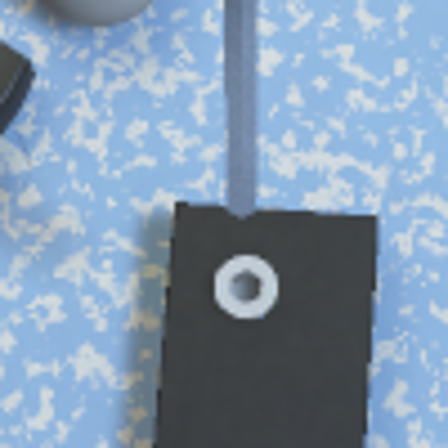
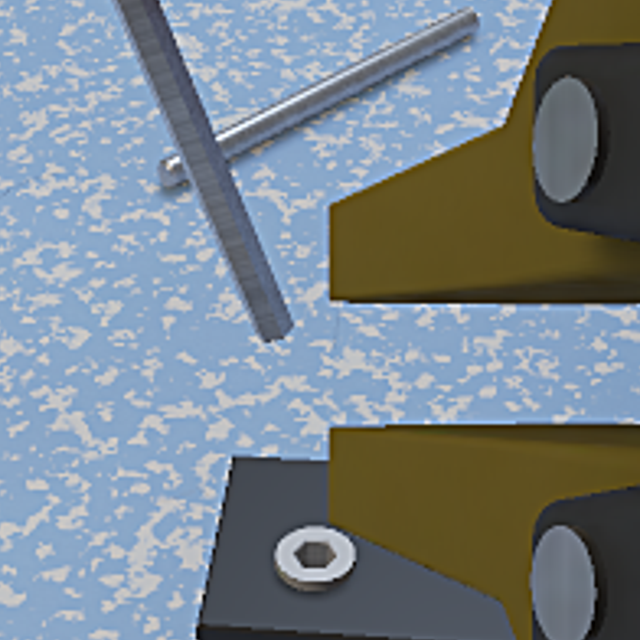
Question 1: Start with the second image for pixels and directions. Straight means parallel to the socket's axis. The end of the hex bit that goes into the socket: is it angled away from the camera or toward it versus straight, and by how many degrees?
Toward the camera, 1.7°
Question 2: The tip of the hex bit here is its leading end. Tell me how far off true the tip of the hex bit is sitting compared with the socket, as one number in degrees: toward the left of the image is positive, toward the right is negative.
-17.2°
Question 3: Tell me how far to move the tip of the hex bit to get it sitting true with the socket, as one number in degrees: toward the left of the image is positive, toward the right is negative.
17.2°
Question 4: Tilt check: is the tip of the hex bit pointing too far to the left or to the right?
right
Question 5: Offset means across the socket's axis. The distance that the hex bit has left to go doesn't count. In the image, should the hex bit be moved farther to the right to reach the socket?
Yes
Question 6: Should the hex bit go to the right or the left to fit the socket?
It should go to the right.
